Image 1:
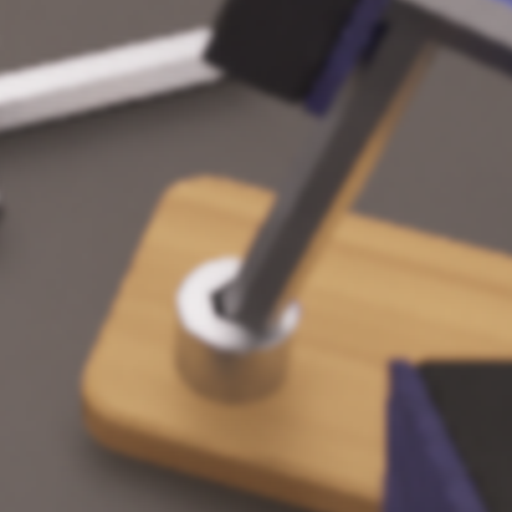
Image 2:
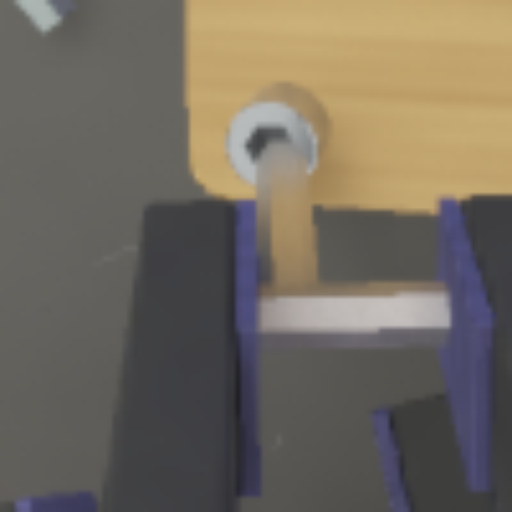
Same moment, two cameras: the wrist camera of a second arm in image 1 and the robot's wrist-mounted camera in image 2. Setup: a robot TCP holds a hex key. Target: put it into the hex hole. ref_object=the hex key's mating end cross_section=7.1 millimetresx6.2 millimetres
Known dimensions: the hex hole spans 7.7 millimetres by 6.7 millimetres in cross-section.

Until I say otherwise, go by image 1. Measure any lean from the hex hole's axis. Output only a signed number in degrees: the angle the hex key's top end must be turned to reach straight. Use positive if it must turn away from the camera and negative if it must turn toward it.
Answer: 2
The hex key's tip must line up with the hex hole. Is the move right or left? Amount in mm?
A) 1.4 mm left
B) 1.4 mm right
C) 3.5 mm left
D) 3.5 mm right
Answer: A
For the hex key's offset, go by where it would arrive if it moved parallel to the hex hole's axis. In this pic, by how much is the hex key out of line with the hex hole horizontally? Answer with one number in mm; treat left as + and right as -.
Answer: -1.4 mm
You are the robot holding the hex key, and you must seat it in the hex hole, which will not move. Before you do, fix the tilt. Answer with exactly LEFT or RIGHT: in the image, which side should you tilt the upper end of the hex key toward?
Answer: LEFT
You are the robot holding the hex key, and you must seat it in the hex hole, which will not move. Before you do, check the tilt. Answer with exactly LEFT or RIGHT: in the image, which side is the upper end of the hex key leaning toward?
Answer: RIGHT
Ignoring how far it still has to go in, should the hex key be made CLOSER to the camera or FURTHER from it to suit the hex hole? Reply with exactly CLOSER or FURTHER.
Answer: FURTHER
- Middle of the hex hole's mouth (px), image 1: x=238, y=302
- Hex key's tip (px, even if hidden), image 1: x=250, y=311
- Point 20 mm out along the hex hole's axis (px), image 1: x=256, y=174
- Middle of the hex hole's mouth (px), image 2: x=271, y=148
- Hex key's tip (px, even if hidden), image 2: x=281, y=161
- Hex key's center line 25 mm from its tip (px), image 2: x=285, y=230
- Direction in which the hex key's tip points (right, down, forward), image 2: [-0.05, -0.25, 0.97]
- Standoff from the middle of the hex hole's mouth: 0.8 mm
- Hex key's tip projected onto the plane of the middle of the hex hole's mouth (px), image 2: x=282, y=159
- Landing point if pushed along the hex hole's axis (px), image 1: x=249, y=316
